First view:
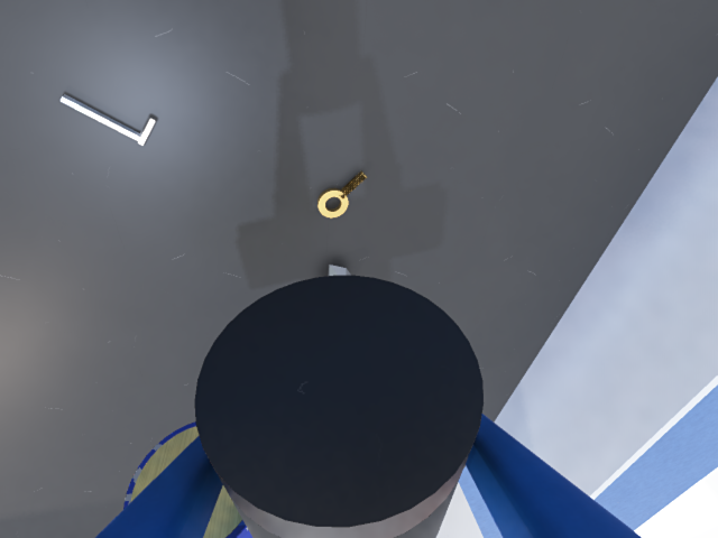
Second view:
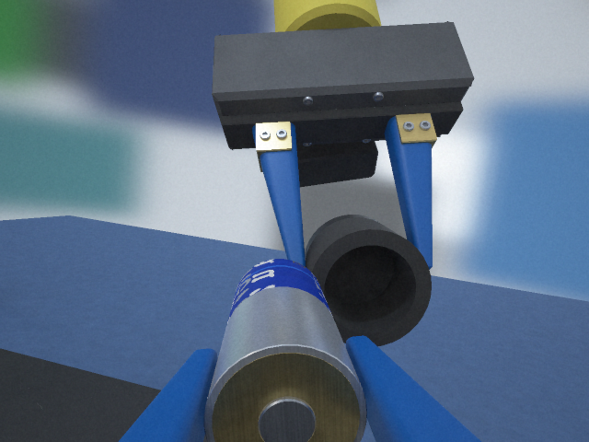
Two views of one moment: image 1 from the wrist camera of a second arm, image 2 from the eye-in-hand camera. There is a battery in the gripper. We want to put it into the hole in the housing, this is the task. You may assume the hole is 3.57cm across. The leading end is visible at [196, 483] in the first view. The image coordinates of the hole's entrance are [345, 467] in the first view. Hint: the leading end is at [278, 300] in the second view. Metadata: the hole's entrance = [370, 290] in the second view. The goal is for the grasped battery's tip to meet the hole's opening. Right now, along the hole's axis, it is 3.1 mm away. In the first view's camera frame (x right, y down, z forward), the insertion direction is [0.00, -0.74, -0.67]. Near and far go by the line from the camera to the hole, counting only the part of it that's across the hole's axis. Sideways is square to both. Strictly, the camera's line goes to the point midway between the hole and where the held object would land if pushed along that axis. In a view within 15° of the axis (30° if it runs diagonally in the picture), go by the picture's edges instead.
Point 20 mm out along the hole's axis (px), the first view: [347, 499]
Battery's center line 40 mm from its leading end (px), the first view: [239, 534]
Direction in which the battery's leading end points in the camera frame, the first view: [-0.06, -0.73, -0.68]
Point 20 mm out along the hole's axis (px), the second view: [384, 312]
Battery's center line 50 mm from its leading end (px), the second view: [284, 386]
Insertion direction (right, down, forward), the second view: [-0.02, -0.17, 0.99]
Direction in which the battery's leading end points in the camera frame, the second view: [-0.07, -0.17, 0.98]
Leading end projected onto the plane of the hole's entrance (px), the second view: [279, 297]
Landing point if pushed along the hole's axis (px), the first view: [193, 477]
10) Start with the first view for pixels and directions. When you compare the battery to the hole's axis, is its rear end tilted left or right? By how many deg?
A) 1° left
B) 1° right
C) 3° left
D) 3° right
D
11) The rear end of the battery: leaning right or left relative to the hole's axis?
Right
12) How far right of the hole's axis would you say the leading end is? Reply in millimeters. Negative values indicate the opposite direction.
-32
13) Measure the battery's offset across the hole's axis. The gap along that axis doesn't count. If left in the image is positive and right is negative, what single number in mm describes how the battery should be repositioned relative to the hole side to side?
-32 mm
